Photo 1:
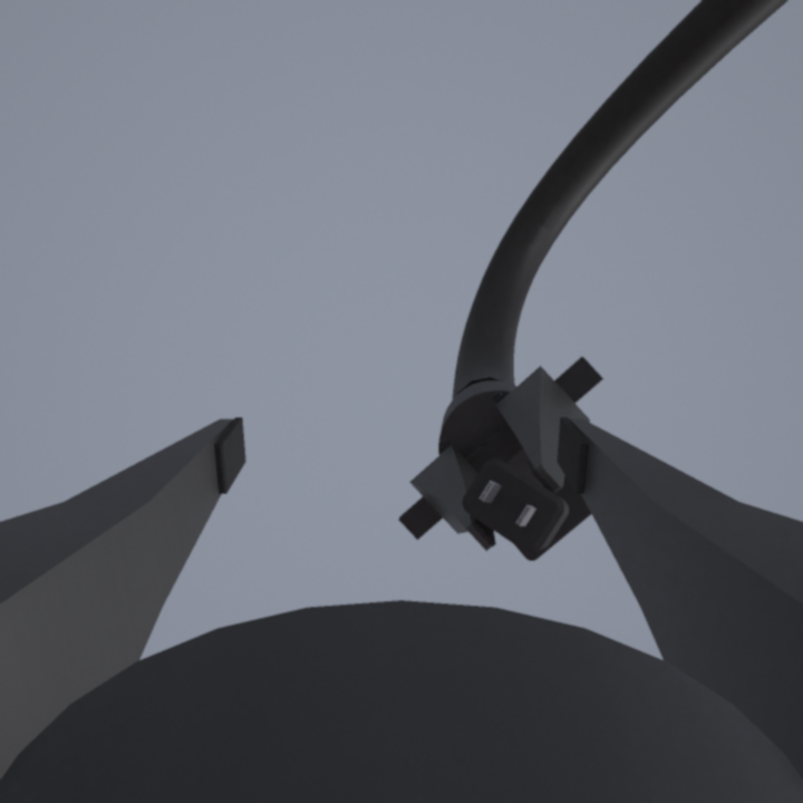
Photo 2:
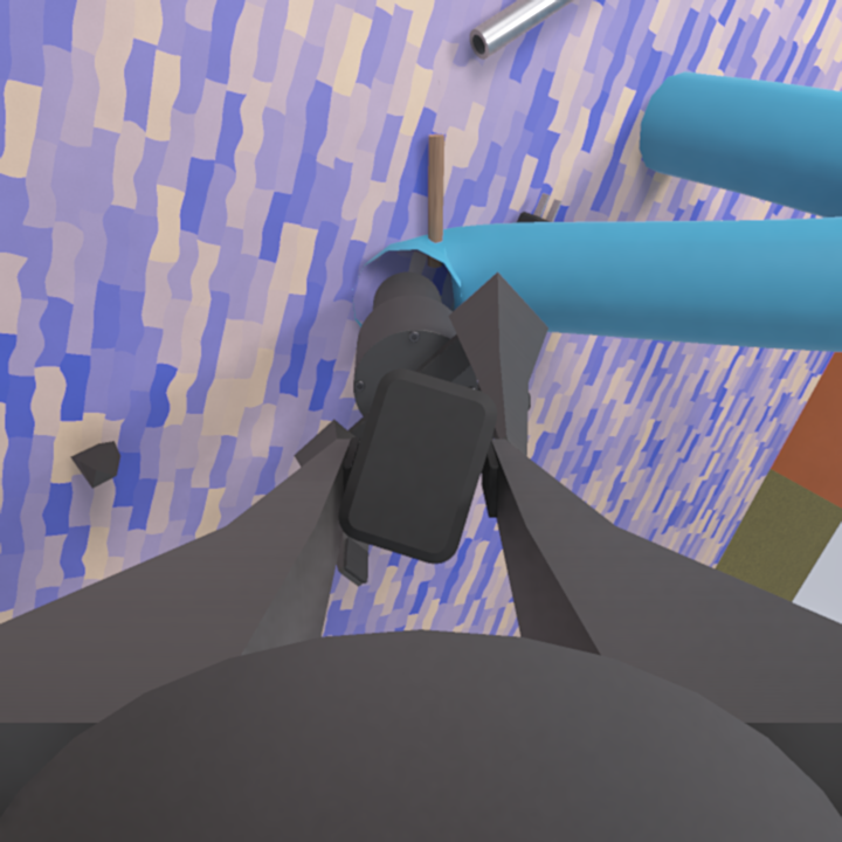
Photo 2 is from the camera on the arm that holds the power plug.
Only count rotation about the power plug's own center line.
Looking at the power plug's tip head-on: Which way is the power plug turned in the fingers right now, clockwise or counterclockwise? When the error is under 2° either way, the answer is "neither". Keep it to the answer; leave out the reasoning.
Counterclockwise
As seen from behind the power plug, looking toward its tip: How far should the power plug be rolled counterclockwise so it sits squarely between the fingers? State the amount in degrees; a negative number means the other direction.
17
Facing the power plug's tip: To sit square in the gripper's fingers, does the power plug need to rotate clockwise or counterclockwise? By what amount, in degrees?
Clockwise, 17°
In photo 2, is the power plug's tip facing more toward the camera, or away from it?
Away
